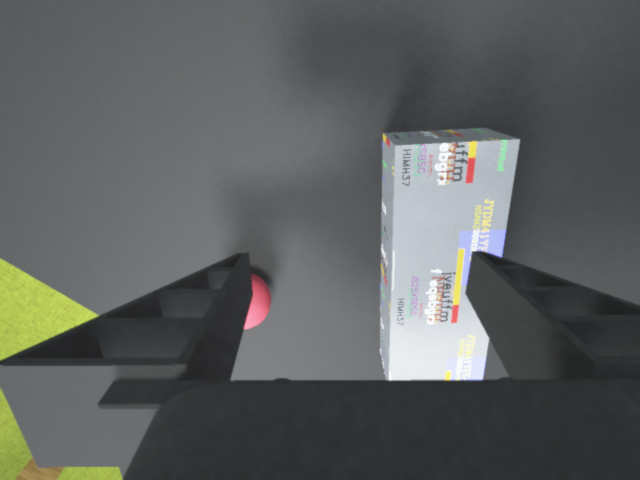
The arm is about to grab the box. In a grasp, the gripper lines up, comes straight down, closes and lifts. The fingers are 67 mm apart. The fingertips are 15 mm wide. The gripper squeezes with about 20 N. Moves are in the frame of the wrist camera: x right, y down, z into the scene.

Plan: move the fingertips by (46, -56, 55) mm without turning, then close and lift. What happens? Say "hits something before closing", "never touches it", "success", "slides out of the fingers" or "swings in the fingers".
success

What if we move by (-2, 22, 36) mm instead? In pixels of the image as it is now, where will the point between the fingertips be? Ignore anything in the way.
(343, 318)

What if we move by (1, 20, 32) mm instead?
(352, 317)

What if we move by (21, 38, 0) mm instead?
(427, 396)

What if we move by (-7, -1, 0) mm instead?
(337, 271)

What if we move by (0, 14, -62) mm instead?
(404, 408)

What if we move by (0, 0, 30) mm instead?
(351, 266)

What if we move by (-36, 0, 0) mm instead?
(244, 273)

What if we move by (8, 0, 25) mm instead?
(373, 267)
